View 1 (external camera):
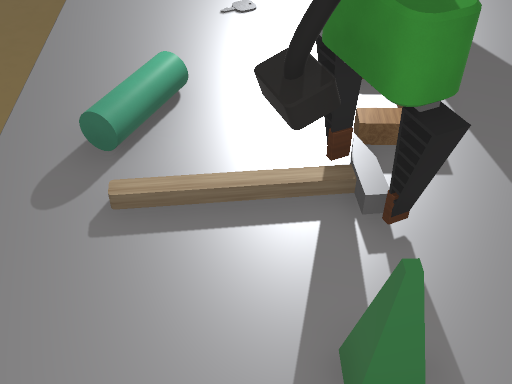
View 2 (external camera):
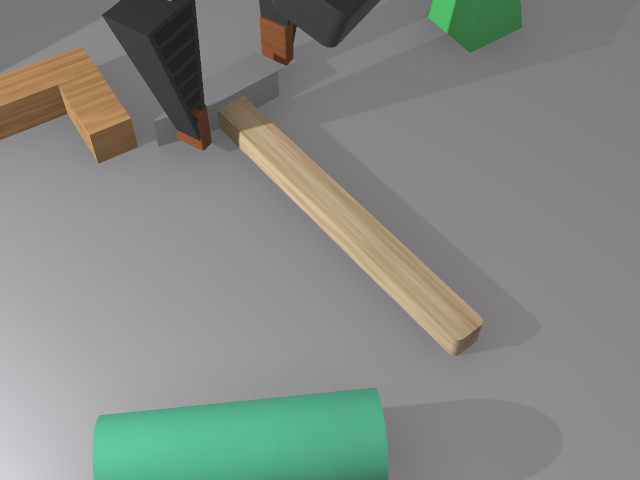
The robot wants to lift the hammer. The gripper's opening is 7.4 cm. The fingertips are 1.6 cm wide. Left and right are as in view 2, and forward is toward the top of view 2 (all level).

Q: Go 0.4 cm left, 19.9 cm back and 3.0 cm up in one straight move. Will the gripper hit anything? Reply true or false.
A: true
